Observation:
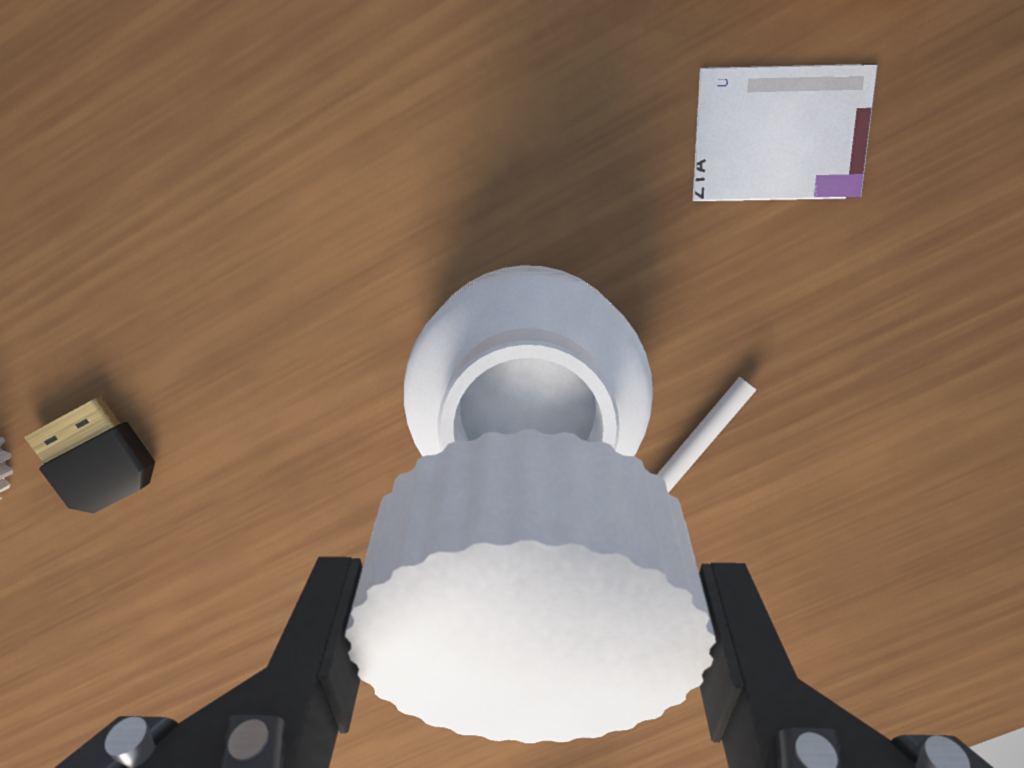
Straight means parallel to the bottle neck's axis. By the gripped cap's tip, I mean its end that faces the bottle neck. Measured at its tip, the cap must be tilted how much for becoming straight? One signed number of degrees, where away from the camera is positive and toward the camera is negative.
+21°

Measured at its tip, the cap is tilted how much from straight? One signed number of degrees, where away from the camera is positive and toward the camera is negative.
-21°

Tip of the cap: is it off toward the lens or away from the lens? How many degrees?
Toward the lens, 21°

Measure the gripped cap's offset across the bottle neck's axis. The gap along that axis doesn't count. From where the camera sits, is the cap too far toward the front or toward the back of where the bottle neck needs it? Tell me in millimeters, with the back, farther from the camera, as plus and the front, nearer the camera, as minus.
+2.6 mm

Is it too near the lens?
No
